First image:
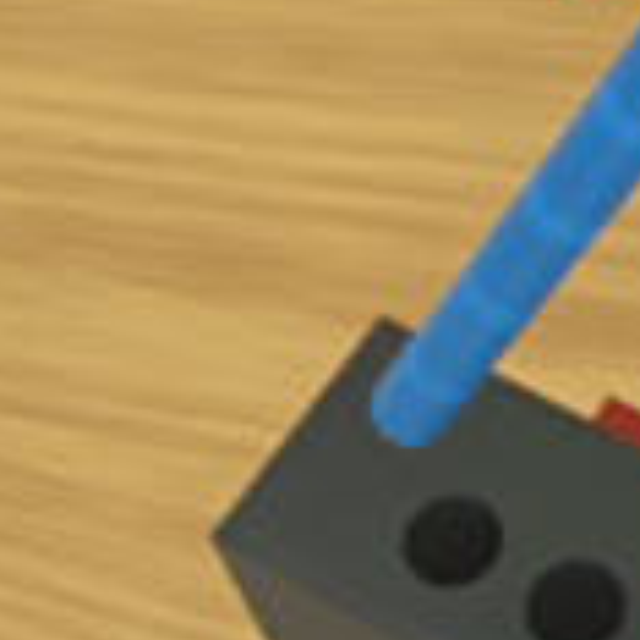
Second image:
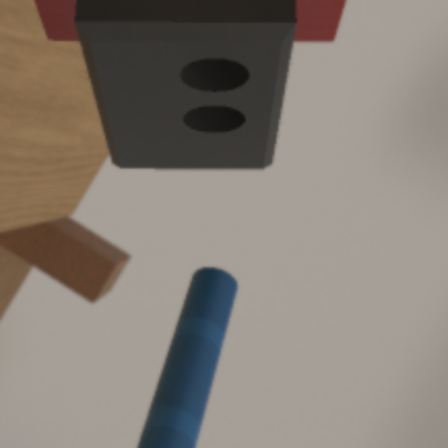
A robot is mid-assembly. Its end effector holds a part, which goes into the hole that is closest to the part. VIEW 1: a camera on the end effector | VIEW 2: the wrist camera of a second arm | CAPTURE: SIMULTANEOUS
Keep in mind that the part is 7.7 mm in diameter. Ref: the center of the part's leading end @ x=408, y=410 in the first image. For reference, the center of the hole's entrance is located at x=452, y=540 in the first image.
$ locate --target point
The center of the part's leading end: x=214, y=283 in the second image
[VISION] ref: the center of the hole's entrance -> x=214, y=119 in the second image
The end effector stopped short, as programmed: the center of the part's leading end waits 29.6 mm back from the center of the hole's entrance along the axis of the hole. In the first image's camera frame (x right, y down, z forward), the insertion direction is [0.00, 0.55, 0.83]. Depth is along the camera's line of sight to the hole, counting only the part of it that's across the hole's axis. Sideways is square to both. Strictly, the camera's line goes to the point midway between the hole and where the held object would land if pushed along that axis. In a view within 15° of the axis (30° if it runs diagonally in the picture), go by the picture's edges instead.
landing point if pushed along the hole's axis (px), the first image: x=453, y=542
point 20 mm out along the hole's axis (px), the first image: x=423, y=454
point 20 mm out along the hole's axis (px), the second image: x=214, y=227
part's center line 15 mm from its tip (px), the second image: x=192, y=359
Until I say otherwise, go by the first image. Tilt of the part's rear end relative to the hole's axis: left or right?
right
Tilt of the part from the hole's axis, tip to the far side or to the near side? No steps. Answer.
far side
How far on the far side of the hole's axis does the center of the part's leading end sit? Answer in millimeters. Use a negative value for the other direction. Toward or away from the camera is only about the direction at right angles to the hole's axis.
-0.2
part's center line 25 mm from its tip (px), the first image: x=498, y=293
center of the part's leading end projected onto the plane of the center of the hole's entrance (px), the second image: x=215, y=119
